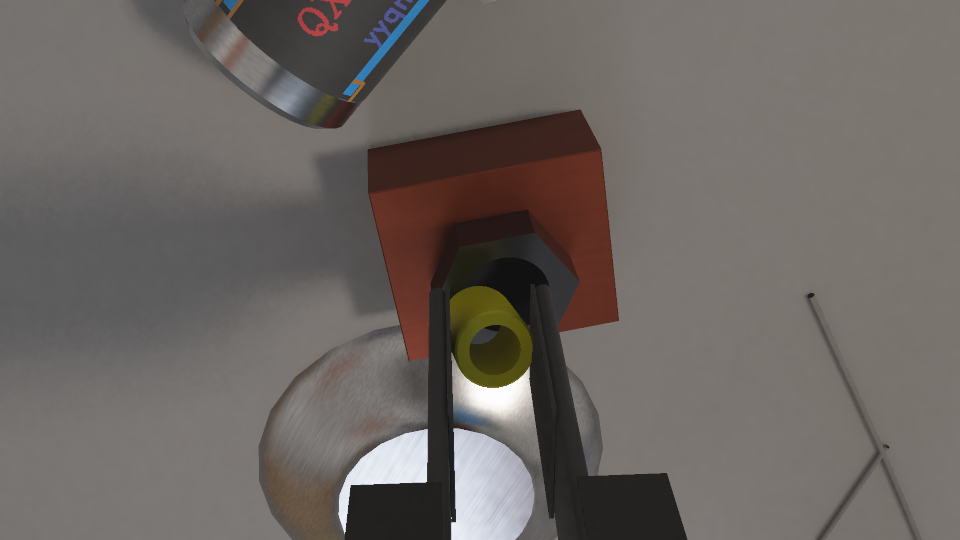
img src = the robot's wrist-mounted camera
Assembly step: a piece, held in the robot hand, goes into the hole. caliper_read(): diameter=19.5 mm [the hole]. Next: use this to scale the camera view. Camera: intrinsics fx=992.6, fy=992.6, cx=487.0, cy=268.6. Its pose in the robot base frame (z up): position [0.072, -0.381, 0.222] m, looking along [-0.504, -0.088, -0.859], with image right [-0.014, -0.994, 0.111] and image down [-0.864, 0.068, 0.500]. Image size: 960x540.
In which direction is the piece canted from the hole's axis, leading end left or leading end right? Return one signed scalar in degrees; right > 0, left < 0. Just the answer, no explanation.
-6
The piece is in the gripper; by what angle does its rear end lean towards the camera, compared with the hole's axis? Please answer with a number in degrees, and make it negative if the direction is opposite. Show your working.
If it were straight, the piece would be seen about 34° from end-on
It's seen about 16° from end-on
Its rear end leans 34 - 16 = 18° closer to the camera, so its leading end points farther from the camera
=> +18
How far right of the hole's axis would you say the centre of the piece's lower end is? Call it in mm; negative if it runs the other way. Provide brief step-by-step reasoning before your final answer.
Leading end at [478, 321], hole at [506, 295]
Gap along the axis ≈ 2.8 mm
Pushed straight in, it lands at [476, 314]
Its miss has a component of 33.3 px left
Scale that way ≈ 4.47 px/mm
Offset = 33.3 / 4.47 = 7.4 mm
=> -7.4
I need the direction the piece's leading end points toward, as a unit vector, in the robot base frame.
[-0.32, 0.05, -0.95]
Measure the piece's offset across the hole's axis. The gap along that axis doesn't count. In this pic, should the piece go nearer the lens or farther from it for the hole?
Nearer
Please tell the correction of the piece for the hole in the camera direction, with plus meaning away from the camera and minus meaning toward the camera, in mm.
-3.3 mm
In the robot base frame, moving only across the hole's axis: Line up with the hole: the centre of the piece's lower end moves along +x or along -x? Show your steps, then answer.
Move right ≈ 7.5 mm, along [0.17, -0.99, 0.00]
Move farther from the camera ≈ -3.3 mm, along [-0.99, -0.17, 0.00]
x: 7.5 × 0.17 + -3.3 × -0.99 = 4.5 mm
=> +x
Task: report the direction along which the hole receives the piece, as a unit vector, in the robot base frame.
[0.00, 0.00, -1.00]
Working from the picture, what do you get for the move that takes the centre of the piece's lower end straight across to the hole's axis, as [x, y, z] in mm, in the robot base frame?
[4.5, -6.8, 0.0]
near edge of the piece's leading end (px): [469, 287]
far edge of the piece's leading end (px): [486, 354]
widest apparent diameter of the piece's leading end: 72 px
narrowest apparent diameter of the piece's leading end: 69 px
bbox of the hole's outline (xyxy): [463, 257, 549, 331]
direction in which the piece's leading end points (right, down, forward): [-0.15, -0.19, 0.97]
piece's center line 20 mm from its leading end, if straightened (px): [488, 374]
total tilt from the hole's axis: 19 deg
